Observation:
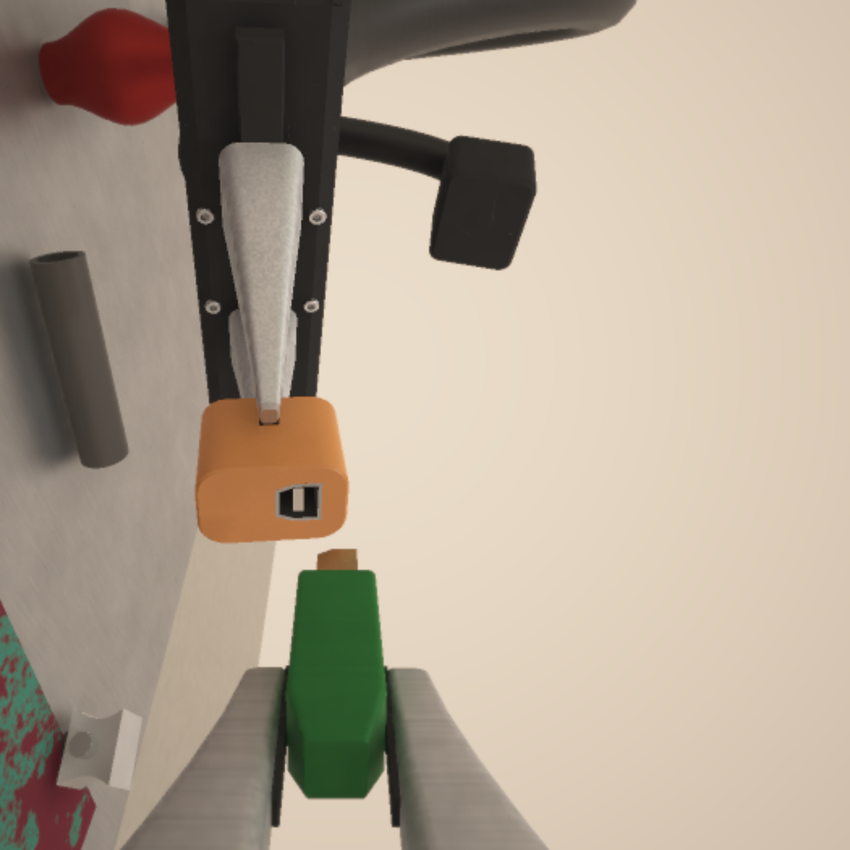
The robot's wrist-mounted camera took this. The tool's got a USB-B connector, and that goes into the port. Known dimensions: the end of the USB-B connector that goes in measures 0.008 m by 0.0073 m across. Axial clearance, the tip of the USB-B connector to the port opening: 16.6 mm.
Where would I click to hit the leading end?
(337, 567)
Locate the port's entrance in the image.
(298, 502)
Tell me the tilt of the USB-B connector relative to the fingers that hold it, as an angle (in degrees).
0
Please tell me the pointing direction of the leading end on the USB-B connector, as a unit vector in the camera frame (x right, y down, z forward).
[0.00, -0.26, 0.97]
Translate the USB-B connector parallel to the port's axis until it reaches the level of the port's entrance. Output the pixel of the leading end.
(327, 503)
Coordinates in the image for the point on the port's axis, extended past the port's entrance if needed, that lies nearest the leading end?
(304, 566)
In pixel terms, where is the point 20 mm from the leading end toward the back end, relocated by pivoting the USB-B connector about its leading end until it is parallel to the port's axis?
(351, 665)
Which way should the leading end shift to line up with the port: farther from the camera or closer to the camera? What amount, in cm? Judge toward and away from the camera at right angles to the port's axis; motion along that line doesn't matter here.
0.13 cm closer
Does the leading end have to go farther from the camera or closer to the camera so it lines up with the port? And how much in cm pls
0.13 cm closer
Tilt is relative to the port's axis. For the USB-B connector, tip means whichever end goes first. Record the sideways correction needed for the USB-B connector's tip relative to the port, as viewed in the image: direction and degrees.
Left, 5°
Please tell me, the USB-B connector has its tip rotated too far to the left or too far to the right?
Too far to the right.
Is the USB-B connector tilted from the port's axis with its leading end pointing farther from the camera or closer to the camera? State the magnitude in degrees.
18° farther
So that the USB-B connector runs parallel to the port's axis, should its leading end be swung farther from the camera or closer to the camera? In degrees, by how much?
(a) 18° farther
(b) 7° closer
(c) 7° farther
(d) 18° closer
d
